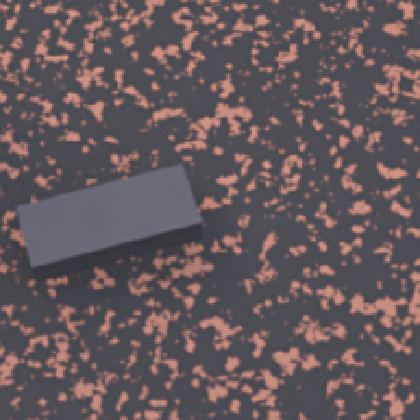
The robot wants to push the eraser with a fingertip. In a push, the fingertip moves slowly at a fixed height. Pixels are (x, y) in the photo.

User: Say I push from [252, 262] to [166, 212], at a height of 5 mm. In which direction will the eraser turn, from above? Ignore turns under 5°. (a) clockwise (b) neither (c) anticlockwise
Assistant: c

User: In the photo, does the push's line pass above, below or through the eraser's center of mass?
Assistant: Above it

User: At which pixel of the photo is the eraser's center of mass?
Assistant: [109, 222]

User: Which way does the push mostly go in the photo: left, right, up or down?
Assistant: left
